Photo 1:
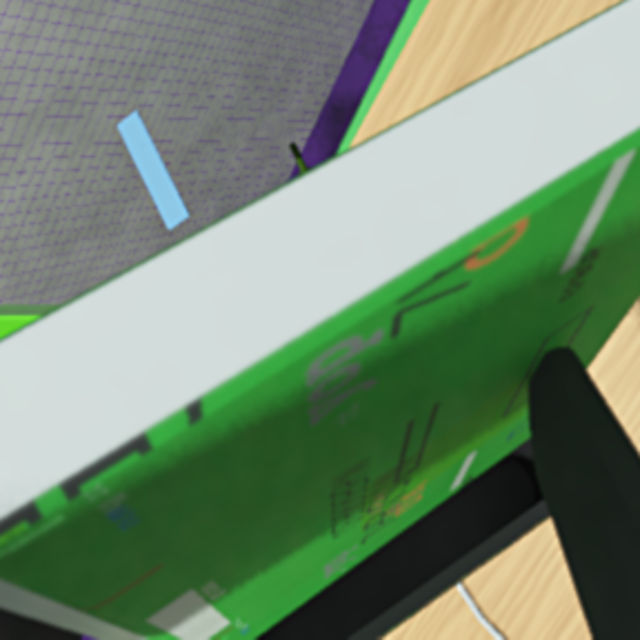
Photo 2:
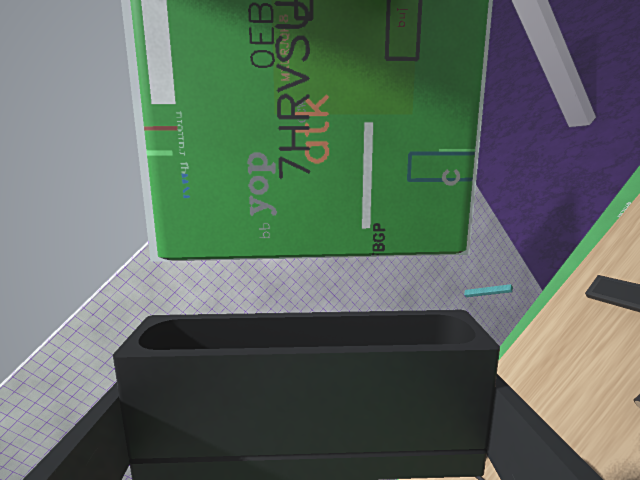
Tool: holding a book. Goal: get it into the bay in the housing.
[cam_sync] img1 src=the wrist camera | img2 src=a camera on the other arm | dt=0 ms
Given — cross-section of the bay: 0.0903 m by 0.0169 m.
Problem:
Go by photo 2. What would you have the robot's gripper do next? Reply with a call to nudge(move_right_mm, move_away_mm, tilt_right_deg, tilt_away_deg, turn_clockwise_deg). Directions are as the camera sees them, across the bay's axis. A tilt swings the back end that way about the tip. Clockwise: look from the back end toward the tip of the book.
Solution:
nudge(-1.8, -6.7, 0, -1, 2)
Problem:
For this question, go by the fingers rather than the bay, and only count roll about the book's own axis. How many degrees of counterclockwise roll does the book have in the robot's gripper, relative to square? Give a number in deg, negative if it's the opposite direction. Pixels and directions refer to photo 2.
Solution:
31
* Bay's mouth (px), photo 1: [384, 558]
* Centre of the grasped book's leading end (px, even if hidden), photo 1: [379, 506]
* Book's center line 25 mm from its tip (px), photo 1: [385, 478]
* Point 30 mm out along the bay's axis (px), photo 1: [392, 536]
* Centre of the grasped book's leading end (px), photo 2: [314, 252]
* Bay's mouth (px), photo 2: [309, 330]
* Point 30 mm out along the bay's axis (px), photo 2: [307, 223]
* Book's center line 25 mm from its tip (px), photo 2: [314, 161]
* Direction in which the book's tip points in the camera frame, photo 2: [0.00, 0.97, 0.24]
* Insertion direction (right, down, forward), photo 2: [0.00, 0.97, 0.25]
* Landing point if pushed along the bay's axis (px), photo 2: [315, 319]
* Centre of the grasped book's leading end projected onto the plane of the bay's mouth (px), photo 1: [375, 523]
